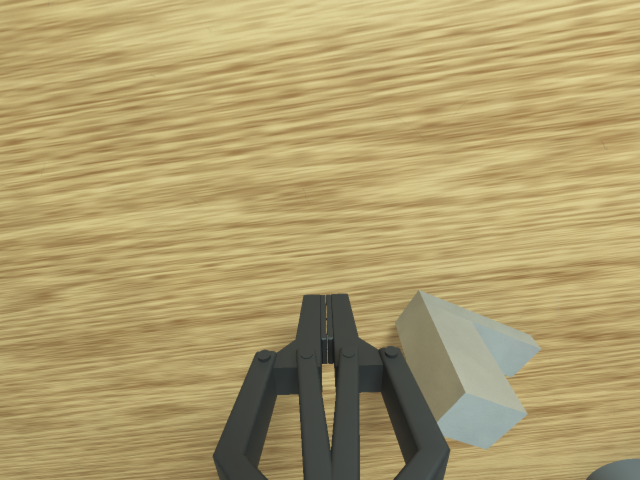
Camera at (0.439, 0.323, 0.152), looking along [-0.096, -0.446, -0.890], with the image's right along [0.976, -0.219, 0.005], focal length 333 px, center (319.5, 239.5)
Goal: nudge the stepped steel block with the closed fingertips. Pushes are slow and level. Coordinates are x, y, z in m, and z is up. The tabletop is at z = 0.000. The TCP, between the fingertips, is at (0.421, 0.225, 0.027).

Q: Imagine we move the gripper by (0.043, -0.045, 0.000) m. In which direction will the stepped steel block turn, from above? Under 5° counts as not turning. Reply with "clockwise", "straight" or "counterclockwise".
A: counterclockwise

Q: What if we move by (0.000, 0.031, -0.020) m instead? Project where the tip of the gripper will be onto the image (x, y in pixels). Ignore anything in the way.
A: (311, 230)
